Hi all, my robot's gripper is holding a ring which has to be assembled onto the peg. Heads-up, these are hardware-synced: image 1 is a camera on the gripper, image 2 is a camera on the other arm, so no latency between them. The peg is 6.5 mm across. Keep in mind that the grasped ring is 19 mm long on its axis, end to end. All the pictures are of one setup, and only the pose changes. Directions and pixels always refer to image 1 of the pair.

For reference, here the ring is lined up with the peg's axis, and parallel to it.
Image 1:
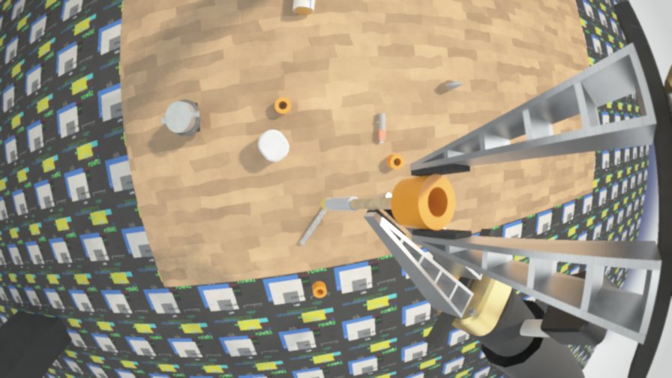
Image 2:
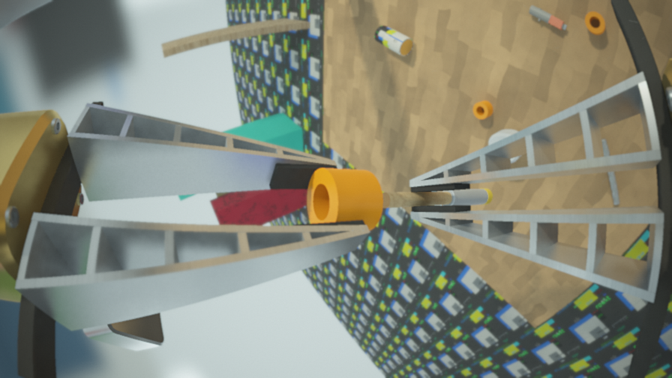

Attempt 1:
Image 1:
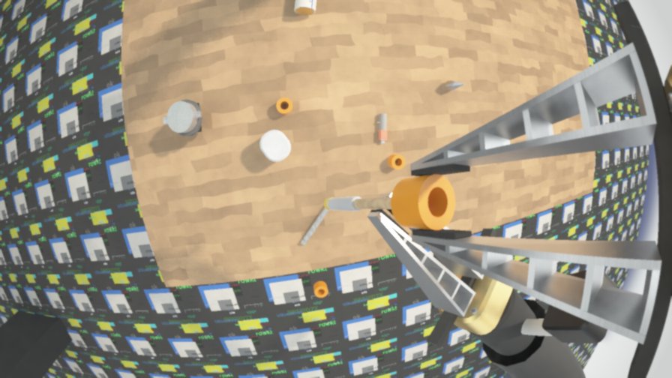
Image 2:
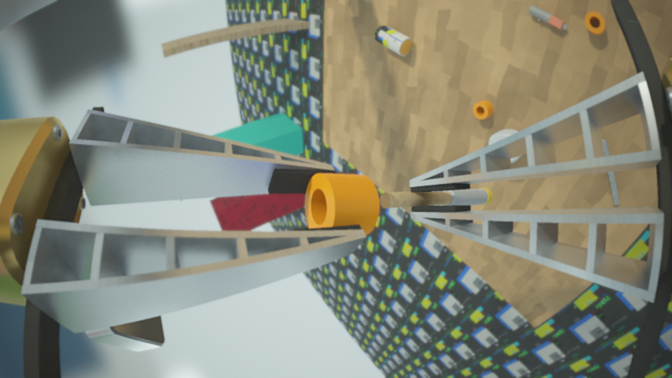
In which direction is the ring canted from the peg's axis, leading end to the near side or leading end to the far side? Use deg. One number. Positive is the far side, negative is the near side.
0

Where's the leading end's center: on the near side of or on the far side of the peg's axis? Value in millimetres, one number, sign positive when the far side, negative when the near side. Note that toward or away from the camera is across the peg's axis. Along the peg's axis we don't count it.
-3

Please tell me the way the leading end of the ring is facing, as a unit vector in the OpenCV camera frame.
[-0.44, 0.05, 0.90]

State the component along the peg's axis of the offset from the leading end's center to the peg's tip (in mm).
11
